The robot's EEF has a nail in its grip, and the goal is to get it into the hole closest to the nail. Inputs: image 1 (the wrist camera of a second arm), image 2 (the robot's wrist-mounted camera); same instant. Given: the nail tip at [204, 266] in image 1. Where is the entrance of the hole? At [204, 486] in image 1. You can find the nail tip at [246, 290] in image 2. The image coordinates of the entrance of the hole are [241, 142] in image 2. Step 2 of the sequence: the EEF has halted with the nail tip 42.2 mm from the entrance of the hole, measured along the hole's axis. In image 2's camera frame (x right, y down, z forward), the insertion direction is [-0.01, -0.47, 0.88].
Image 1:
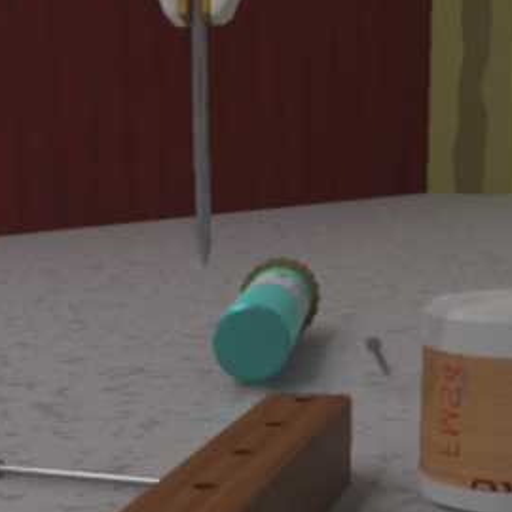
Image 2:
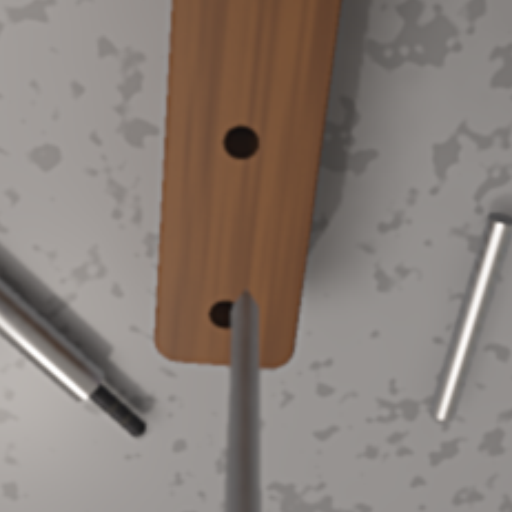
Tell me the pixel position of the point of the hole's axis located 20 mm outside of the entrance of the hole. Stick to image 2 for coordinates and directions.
[239, 201]
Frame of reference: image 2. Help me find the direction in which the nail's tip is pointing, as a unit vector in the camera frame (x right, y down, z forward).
[-0.01, -0.47, 0.88]
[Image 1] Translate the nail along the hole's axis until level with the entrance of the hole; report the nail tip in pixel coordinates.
[210, 486]
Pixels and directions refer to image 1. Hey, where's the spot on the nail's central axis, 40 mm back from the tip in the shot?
[198, 36]
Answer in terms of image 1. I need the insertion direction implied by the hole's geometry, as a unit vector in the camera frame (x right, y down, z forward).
[0.03, 0.95, 0.32]
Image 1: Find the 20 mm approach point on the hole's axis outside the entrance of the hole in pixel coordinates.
[202, 385]
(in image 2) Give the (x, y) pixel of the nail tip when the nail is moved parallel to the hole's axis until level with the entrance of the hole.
[248, 142]
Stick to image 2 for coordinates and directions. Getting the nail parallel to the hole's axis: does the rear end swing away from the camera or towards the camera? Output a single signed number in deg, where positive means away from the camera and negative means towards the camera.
-0.1
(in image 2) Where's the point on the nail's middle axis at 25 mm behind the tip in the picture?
[243, 448]
